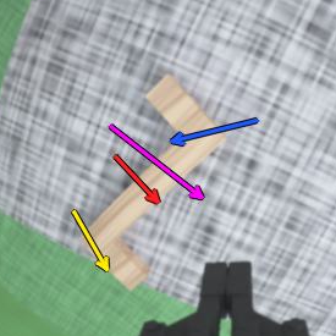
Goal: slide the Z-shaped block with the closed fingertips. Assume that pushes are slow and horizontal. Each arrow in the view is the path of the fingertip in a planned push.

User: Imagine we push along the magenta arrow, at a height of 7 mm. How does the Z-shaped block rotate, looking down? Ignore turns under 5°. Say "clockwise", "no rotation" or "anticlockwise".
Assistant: clockwise

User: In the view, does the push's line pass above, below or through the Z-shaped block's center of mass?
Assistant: Above it

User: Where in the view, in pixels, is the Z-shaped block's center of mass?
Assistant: [146, 190]

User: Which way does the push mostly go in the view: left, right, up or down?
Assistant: right
